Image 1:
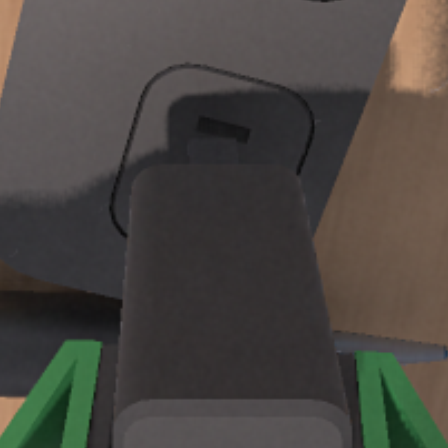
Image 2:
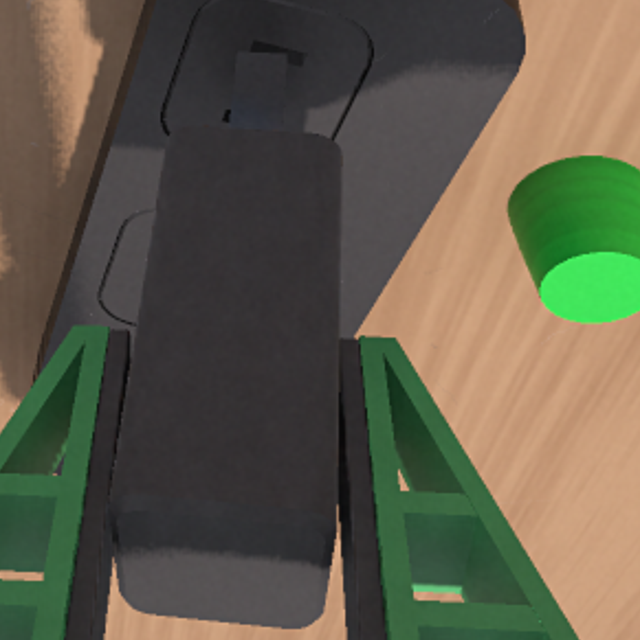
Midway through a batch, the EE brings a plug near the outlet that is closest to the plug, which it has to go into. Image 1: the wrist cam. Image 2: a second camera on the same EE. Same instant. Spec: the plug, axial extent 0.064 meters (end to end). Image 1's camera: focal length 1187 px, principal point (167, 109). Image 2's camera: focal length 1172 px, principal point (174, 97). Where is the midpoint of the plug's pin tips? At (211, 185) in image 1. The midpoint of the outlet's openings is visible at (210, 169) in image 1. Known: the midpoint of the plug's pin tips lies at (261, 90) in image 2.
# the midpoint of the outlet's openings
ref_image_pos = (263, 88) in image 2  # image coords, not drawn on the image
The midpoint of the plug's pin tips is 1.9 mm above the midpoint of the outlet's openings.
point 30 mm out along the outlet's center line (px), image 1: (211, 300)
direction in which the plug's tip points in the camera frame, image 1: [0.01, -0.40, 0.92]
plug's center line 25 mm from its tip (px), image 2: (248, 242)
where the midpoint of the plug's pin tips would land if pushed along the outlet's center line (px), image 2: (261, 80)
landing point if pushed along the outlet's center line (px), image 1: (211, 177)
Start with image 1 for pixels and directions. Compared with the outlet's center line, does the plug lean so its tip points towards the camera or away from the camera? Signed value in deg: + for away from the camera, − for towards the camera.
3.0
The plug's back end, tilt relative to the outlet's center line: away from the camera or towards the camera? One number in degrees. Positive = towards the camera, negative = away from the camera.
3.0
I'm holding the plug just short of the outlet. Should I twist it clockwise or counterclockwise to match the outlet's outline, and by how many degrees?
Clockwise, 15.5 degrees.
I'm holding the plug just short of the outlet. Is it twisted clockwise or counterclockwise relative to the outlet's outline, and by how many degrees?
Counterclockwise, 15.5 degrees.
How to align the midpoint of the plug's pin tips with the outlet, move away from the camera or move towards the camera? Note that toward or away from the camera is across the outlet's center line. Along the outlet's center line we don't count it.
towards
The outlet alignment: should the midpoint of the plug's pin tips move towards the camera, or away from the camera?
towards
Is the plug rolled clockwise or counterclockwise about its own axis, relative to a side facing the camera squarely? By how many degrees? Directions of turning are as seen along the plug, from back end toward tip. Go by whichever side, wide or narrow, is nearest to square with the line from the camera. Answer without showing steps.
3.5° clockwise
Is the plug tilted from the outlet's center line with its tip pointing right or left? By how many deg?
1.0° left
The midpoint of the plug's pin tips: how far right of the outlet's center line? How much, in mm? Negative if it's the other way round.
0
